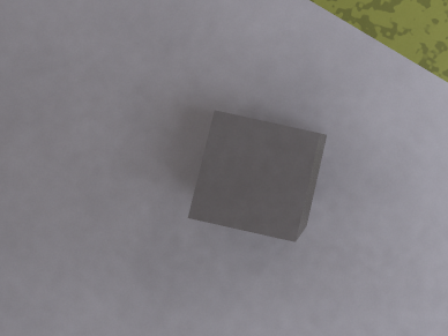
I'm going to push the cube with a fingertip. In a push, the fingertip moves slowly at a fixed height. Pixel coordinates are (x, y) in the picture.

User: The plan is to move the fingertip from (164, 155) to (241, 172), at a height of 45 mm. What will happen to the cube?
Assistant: It slides along with almost no turn.
